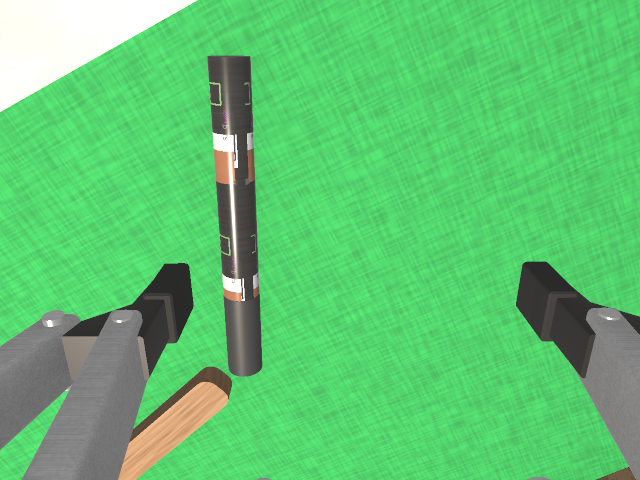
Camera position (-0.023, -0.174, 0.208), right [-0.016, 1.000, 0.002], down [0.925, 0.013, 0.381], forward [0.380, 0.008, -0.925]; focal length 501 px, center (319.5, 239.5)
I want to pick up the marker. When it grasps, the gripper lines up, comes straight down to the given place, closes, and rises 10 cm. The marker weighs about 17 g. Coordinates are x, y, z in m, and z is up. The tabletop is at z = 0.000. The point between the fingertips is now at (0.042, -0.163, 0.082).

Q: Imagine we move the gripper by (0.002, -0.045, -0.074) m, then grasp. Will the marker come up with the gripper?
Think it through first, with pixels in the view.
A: Open fingertips: (126, 207) and (346, 206)
Their height above the table: 0.009 m
Way in: clear.
The fingers overlap it by 0.008 m from their tips.
Width at the pads: 0.015 m
Once gripped, the pads press on it about 5° from head-on.
Weight: about 17 g
Center of mass: (238, 231), 0.011 m horizontally from the middle of where it's gripped
The pads can hold that.
Answer: Yes.

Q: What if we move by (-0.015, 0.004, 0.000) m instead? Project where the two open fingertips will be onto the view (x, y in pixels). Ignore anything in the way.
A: (201, 237) and (541, 235)

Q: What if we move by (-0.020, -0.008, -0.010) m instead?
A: (165, 207) and (487, 206)
